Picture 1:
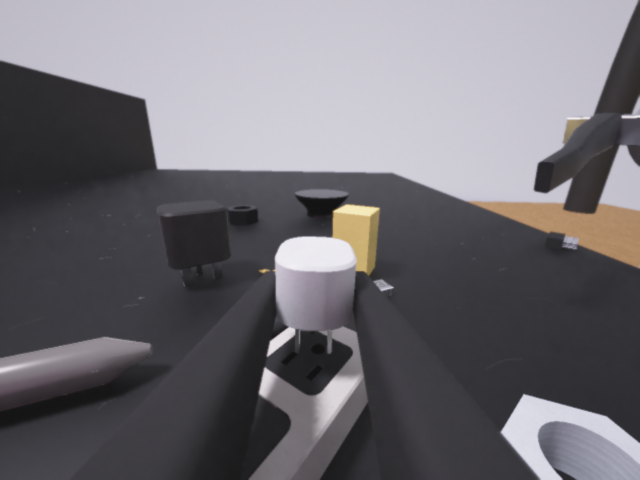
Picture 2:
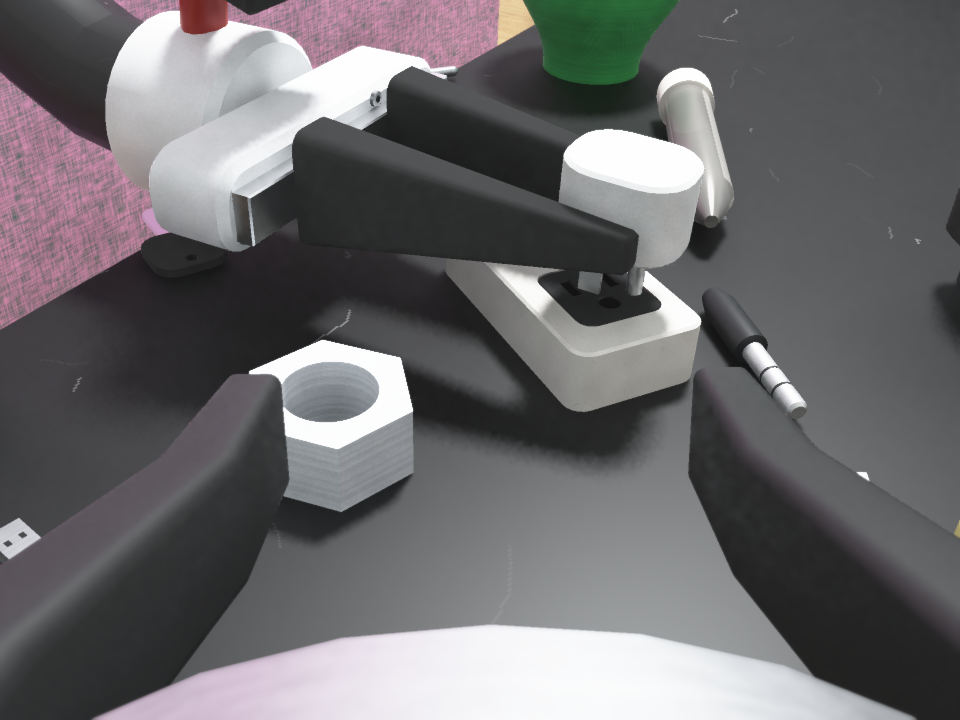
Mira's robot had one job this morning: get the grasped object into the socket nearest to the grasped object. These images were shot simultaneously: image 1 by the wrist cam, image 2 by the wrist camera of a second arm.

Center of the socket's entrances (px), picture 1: (309, 356)
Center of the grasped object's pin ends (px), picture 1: (313, 340)
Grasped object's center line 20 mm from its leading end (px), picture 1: (314, 297)
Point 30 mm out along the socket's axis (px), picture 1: (309, 291)
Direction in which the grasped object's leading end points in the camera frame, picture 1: [-0.03, 0.96, 0.29]
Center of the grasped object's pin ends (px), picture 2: (613, 285)
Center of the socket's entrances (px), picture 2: (598, 291)
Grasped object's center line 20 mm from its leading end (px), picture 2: (623, 224)
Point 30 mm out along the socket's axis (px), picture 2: (610, 198)
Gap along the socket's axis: 4.4 mm
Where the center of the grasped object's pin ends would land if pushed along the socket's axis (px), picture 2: (612, 298)
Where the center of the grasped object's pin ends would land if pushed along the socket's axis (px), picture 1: (313, 348)

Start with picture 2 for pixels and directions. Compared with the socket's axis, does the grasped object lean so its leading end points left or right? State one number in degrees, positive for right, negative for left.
-1.3

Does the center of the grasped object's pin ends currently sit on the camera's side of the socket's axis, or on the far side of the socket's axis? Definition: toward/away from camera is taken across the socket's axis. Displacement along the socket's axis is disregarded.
Camera's side

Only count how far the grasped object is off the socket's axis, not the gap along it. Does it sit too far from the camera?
No.

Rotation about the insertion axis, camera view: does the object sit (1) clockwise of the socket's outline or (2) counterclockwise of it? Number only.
2

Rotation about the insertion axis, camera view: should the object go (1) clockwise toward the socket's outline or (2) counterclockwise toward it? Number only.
1

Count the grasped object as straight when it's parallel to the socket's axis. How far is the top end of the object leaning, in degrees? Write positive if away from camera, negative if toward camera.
-1.7°

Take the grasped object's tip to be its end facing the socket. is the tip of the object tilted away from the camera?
yes

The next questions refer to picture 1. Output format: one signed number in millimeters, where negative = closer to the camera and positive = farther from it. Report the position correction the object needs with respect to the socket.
-4.8

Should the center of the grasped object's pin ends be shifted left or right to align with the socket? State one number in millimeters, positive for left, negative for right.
+1.6
